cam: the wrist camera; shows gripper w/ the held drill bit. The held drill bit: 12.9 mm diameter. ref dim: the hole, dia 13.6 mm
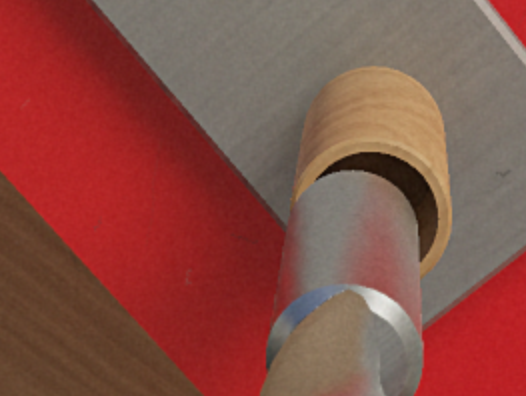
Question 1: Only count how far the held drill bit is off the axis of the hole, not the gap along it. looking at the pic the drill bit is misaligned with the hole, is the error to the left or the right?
to the left
